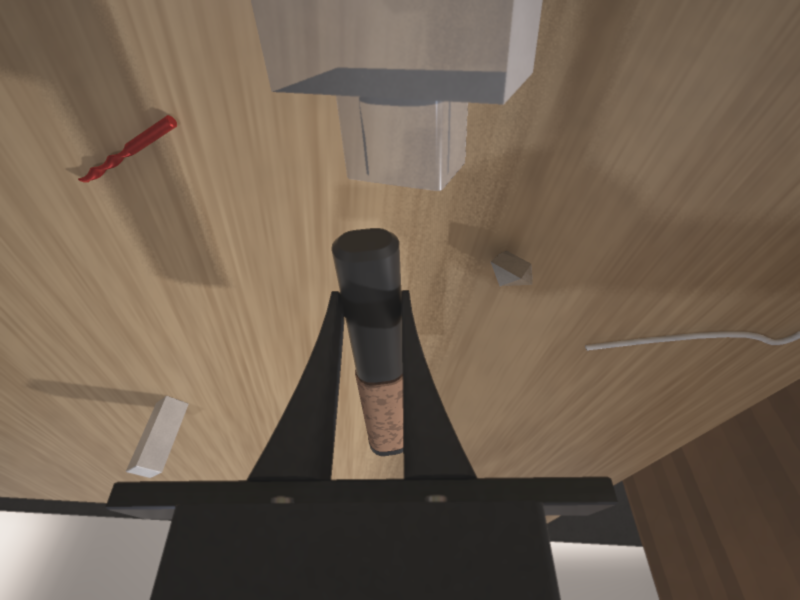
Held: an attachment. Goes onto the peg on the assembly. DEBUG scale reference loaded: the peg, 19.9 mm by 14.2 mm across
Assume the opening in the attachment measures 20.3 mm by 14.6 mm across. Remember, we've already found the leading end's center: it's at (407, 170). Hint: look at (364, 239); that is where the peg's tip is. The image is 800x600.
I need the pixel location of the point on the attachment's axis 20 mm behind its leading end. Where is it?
(403, 77)
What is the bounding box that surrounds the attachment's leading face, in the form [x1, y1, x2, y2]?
[345, 153, 466, 192]
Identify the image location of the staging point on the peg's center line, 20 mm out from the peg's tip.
(357, 177)
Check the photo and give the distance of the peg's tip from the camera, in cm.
11.9 cm
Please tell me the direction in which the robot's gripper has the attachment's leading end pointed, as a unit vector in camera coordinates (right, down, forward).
[0.05, 0.78, 0.63]
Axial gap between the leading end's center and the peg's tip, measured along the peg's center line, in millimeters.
22.9 mm
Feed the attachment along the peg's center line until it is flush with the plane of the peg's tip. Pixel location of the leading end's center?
(408, 244)
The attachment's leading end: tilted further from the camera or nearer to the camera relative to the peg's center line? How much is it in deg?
8° nearer
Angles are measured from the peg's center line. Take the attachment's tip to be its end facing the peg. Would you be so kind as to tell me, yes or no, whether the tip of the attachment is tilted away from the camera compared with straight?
No
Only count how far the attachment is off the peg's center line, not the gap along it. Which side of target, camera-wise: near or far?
Near.
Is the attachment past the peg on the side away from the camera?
No
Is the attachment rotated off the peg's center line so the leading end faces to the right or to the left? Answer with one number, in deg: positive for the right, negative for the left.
+1
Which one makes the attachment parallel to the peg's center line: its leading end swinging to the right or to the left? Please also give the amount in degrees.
1° left
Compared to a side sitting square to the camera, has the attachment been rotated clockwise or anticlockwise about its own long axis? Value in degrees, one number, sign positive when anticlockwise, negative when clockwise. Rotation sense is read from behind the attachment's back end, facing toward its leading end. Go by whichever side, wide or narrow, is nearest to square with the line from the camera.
-24
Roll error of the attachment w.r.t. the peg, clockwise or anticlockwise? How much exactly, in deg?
31° clockwise
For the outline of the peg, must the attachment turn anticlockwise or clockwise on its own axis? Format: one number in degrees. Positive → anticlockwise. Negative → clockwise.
+31
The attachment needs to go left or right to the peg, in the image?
Left
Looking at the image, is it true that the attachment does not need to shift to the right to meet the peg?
Yes
